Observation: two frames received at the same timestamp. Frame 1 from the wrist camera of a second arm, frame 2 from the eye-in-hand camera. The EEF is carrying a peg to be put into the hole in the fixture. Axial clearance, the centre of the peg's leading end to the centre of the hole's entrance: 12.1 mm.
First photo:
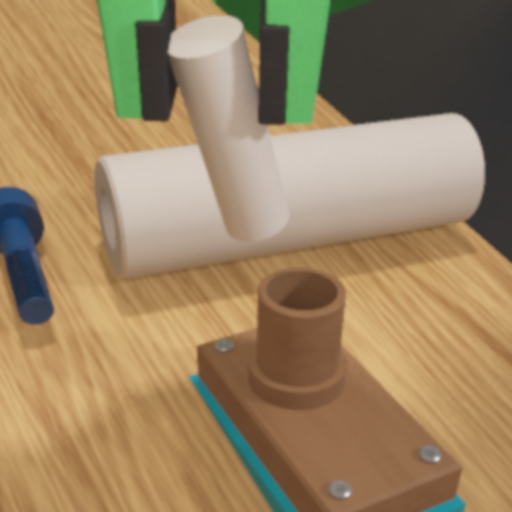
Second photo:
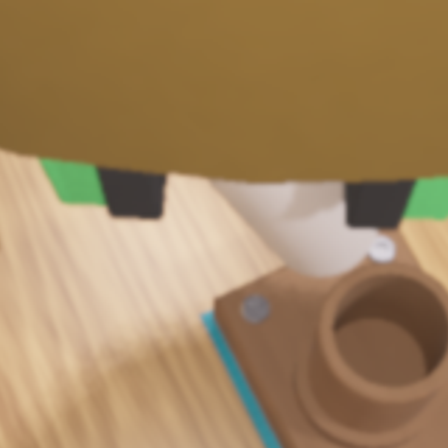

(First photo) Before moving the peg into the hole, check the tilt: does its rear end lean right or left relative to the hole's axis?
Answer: Left
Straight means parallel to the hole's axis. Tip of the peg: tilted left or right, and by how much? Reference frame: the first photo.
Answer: Right by 14°
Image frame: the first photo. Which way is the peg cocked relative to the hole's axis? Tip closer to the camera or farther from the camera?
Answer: Farther
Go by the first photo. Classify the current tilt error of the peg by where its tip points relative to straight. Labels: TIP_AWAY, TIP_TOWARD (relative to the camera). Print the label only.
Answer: TIP_AWAY
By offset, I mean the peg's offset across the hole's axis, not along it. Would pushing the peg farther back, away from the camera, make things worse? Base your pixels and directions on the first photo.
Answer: Yes
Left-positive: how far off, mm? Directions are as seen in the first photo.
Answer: 11.2 mm
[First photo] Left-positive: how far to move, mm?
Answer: -11.2 mm
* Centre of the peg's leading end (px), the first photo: (257, 219)
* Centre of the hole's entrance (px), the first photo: (302, 290)
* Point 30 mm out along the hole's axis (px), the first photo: (309, 170)
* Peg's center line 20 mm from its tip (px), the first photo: (236, 147)
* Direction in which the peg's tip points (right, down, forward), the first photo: [0.21, 0.63, 0.74]
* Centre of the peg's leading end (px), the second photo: (322, 219)
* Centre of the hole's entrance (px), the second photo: (392, 329)
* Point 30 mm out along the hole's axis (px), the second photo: (432, 243)
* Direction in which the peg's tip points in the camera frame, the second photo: [0.23, 0.31, 0.92]
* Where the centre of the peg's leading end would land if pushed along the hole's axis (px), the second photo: (315, 254)
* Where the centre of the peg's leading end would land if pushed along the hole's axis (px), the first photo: (256, 264)
